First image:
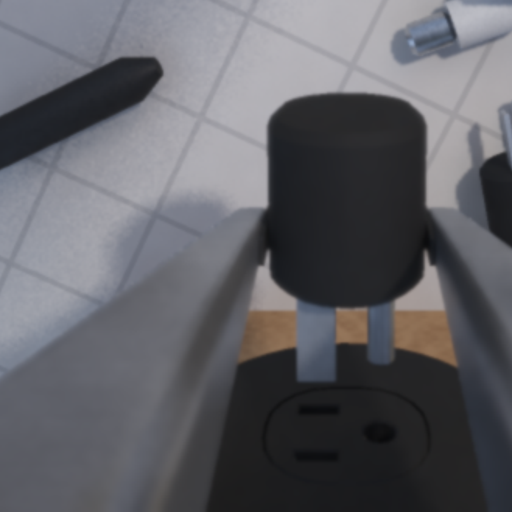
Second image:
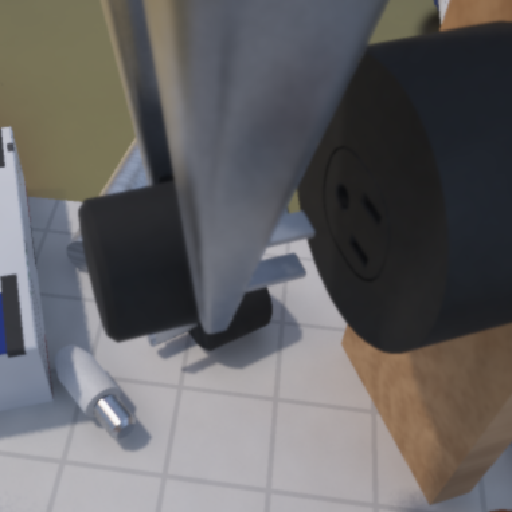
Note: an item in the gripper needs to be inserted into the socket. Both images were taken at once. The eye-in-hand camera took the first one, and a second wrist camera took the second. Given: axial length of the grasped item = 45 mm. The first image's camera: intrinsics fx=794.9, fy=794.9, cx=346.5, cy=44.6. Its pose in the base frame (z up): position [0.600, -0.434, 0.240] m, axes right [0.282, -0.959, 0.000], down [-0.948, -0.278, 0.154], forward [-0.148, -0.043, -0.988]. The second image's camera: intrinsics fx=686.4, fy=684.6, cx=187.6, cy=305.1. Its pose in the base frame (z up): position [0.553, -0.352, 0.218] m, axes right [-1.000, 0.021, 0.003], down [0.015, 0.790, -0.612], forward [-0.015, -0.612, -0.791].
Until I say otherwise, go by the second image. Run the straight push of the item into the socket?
Yes. It's lined up and straight, so guide it straight in.
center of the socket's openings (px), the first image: (346, 431)
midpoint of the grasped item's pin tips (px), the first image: (347, 359)
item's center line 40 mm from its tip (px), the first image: (347, 137)
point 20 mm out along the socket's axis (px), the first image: (346, 325)
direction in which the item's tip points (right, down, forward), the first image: [0.00, 0.99, 0.16]
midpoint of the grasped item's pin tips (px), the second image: (295, 227)
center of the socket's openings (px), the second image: (353, 214)
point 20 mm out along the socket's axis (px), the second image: (268, 234)
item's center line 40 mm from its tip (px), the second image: (115, 269)
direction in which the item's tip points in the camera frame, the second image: [0.95, -0.23, 0.19]
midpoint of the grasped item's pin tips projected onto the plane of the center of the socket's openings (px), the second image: (353, 214)
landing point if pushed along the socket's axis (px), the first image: (347, 431)
